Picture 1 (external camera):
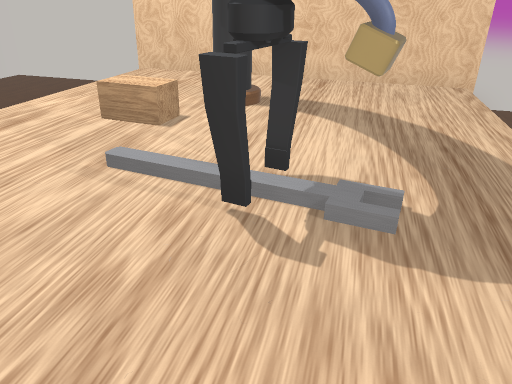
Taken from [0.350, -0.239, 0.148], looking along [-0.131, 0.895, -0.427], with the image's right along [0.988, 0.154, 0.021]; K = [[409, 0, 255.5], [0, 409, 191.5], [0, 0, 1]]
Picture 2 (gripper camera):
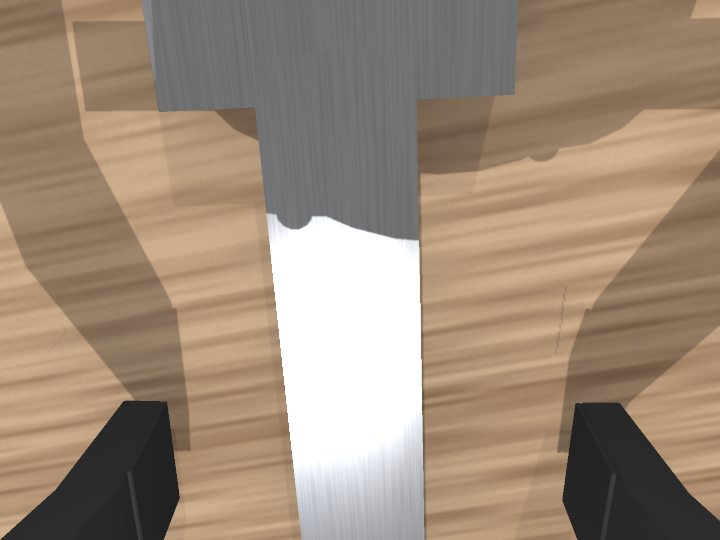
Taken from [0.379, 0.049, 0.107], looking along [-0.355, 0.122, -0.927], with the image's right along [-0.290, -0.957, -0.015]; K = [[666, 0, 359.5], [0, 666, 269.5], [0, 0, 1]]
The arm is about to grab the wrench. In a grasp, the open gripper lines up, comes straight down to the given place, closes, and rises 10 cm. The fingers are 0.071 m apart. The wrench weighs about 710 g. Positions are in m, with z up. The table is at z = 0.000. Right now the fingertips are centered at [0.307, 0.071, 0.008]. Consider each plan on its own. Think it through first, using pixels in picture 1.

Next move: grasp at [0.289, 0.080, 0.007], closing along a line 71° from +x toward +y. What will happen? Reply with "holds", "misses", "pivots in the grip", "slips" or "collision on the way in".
Open fingertips: [216, 193] and [257, 165]
Their height above the table: 0.007 m
Way in: clear.
The fingers overlap it by 0.006 m from their tips.
Width at the pads: 0.023 m
Once gripped, the pads press on it head-on.
Weight: about 710 g
Center of mass: [250, 182], 0.012 m horizontally from the middle of where it's gripped
The pads can hold that.
Answer: holds

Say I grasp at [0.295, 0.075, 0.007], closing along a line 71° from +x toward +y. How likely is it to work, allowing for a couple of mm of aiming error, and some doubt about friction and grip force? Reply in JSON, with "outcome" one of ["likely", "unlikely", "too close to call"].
Open fingertips: [222, 196] and [263, 167]
Their height above the table: 0.007 m
Way in: clear.
The fingers overlap it by 0.006 m from their tips.
Width at the pads: 0.023 m
Once gripped, the pads press on it head-on.
Weight: about 710 g
Center of mass: [250, 182], 0.005 m horizontally from the middle of where it's gripped
The pads can hold that.
Answer: {"outcome": "likely"}

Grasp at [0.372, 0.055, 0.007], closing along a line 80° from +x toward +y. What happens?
Open fingertips: [329, 220] and [343, 182]
Their height above the table: 0.007 m
Way in: clear.
The fingers overlap it by 0.007 m from their tips.
Width at the pads: 0.050 m
Once gripped, the pads press on it head-on.
Weight: about 710 g
Center of mass: [250, 182], 0.075 m horizontally from the middle of where it's gripped
That's more twist than the pads can resist.
Answer: It swings in the fingers, since they grip too far from its center of mass.

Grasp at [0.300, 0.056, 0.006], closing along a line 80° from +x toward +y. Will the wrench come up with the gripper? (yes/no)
Open fingertips: [230, 211] and [260, 175]
Their height above the table: 0.006 m
Way in: clear.
The fingers overlap it by 0.007 m from their tips.
Width at the pads: 0.022 m
Once gripped, the pads press on it head-on.
Weight: about 710 g
Center of mass: [250, 182], 0.004 m horizontally from the middle of where it's gripped
The pads can hold that.
Answer: yes

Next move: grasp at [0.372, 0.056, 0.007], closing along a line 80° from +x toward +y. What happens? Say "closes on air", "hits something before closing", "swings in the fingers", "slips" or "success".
Open fingertips: [329, 219] and [343, 182]
Their height above the table: 0.007 m
Way in: clear.
The fingers overlap it by 0.006 m from their tips.
Width at the pads: 0.049 m
Once gripped, the pads press on it head-on.
Weight: about 710 g
Center of mass: [250, 182], 0.075 m horizontally from the middle of where it's gripped
That's more twist than the pads can resist.
Answer: swings in the fingers

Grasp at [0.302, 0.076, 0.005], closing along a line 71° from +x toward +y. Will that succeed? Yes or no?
Open fingertips: [231, 199] and [271, 170]
Their height above the table: 0.005 m
Way in: clear.
The fingers overlap it by 0.008 m from their tips.
Width at the pads: 0.023 m
Once gripped, the pads press on it head-on.
Weight: about 710 g
Center of mass: [250, 182], 0.002 m horizontally from the middle of where it's gripped
The pads can hold that.
Answer: Yes

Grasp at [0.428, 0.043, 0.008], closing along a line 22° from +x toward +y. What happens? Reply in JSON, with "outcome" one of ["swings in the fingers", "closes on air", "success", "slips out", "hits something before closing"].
Open fingertips: [370, 216] and [456, 208]
Their height above the table: 0.008 m
Way in: a finger hits the wrench at [364, 204].
Answer: {"outcome": "hits something before closing"}

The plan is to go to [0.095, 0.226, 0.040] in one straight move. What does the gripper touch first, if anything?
Path of the gripper's tip: [258, 183] to [104, 93]
Height above the table: 0.008 m to 0.040 m
After 0.217 m, a finger hits the wooden block at [142, 85].
Answer: The wooden block
